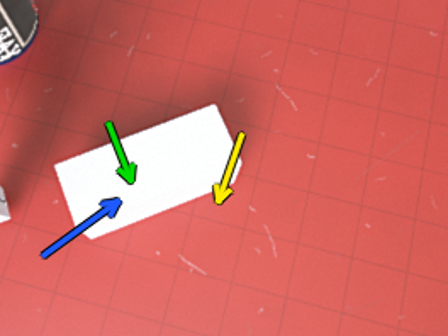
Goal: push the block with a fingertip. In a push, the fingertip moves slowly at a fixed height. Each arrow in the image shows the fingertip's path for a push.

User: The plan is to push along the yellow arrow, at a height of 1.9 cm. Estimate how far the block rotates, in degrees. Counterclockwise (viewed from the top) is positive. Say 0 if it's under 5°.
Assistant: -23
